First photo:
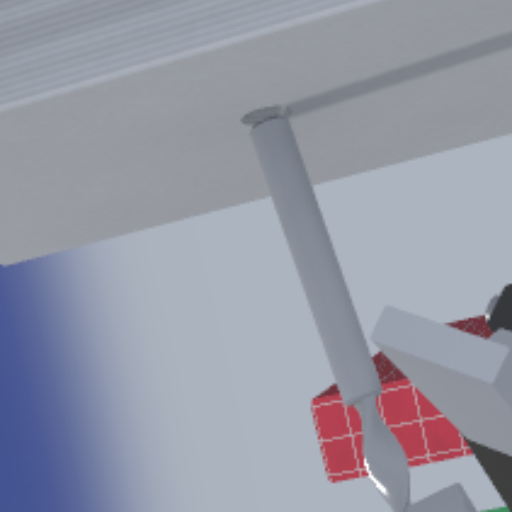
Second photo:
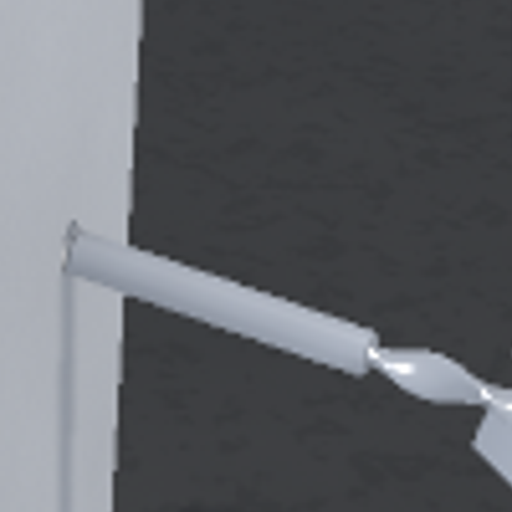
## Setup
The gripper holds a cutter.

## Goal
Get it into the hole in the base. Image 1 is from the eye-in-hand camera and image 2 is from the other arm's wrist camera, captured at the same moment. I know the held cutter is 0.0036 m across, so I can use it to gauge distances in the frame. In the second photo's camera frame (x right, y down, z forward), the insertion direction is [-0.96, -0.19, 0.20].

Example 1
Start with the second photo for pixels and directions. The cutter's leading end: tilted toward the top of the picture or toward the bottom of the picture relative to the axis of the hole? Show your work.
Leading end at [72, 250]
30 mm back along its center line: [435, 377]
If it were straight, that would be at [451, 316]
The difference has a component of 62.9 px toward the bottom of the picture
At about 13.28 px/mm, that's 62.9 / 13.28 = 4.7 mm
Its rear end leans asin(4.7 / 30) = 9° that way, so its leading end points toward the top of the picture
Final answer: up

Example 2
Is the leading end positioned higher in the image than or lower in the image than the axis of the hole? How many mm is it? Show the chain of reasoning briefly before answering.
Leading end at [72, 250], hole at [70, 248]
Gap along the axis ≈ 0.4 mm
Pushed straight in, it lands at [67, 249]
Its miss has a component of 1.6 px toward the bottom of the picture
Scale that way ≈ 12.91 px/mm
Offset = 1.6 / 12.91 = 0.1 mm
Final answer: 0.1 mm lower

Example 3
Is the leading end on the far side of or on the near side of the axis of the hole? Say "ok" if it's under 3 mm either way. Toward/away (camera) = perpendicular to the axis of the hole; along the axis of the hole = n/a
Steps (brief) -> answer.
The second photo: leading end at [72, 250], hole at [70, 248]
The first photo: leading end at [267, 122], hole at [266, 115]
Let g be the gap along the axis, d the offset away from the second photo's camera, and s the offset downward in the second photo
s ≈ 0.1 mm
In the second photo it looks 0.2 mm out along the axis: 0.97 g + 0.26 d = 0.2
In the first photo it looks 0.6 mm out along the axis: 0.95 g - 0.3 d + 0.06 s = 0.6
Solving: g = 0.4 mm, d = -0.7 mm
Final answer: ok
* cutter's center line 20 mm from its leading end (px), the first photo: [345, 346]
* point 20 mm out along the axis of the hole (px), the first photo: [309, 350]
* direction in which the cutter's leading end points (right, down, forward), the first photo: [-0.33, -0.94, -0.02]
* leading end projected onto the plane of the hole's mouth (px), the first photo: [266, 118]

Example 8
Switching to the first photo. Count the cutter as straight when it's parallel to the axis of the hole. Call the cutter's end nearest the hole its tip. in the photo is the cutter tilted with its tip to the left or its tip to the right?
left

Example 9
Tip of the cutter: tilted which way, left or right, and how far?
9° to the left
